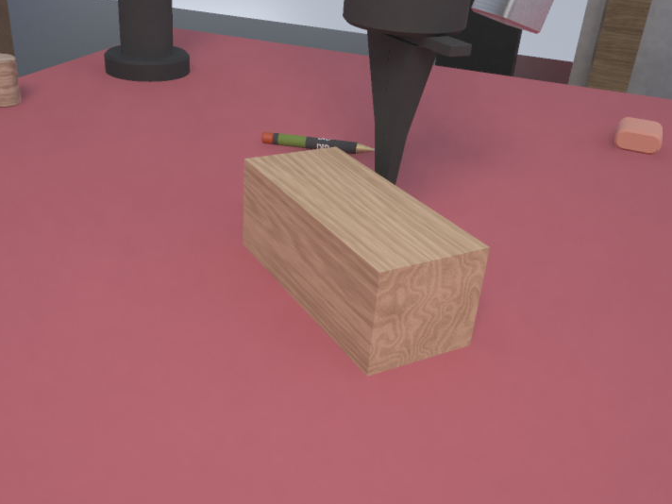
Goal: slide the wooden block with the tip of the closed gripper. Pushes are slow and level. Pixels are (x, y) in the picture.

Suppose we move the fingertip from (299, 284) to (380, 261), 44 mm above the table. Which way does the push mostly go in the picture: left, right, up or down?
right

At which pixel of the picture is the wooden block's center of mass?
(349, 245)

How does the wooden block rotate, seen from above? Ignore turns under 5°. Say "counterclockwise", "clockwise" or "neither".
counterclockwise
